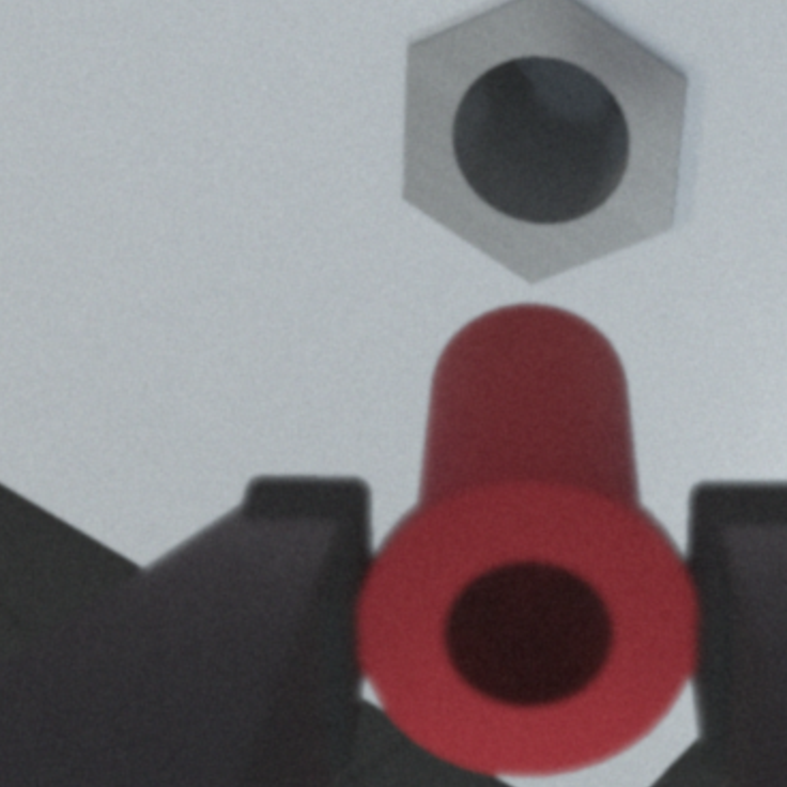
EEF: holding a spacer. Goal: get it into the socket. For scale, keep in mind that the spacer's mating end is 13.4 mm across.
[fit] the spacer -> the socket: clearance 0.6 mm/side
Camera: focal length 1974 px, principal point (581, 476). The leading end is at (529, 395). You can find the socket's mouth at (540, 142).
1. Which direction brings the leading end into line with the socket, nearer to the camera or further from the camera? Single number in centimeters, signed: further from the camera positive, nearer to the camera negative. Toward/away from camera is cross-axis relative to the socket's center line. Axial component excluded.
-0.26
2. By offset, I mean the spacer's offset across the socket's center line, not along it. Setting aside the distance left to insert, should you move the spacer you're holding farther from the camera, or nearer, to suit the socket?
Nearer
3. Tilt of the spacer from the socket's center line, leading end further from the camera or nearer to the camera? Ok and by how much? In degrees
8 deg further
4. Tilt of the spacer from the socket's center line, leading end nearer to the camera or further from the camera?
further
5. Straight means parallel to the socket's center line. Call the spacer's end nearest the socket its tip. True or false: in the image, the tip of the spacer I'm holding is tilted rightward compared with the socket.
False
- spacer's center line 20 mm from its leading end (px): (528, 534)
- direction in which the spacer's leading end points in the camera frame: [-0.02, -0.44, 0.90]
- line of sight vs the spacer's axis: 24 deg
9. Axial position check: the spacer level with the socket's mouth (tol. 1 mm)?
no
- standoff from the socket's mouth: 3.43 cm
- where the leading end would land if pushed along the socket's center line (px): (586, 187)
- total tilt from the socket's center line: 10 deg
